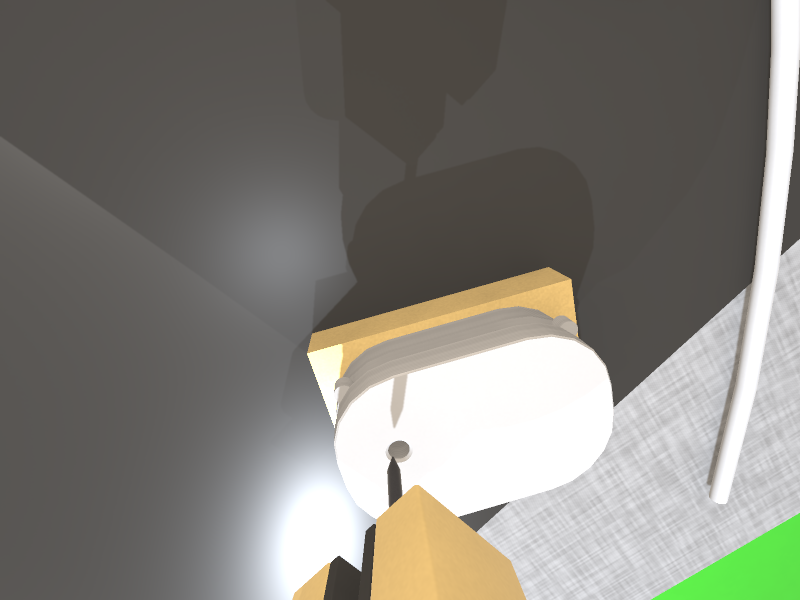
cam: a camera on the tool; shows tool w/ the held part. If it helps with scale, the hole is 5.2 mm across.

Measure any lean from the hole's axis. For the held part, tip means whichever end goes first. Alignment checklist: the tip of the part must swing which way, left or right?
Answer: left
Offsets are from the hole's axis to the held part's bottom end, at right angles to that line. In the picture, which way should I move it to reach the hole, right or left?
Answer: right
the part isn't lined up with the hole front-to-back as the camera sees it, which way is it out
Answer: forward, toward the camera
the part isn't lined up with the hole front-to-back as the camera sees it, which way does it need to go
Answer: back, away from the camera
